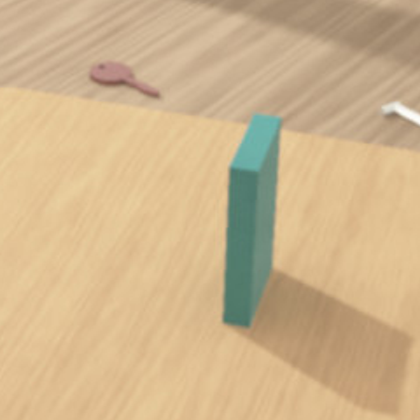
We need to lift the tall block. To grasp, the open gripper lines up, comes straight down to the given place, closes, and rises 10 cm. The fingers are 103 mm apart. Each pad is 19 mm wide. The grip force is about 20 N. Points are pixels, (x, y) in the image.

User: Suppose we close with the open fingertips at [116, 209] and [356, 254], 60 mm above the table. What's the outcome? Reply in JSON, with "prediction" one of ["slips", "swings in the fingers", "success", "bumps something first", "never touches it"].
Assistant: {"prediction": "never touches it"}
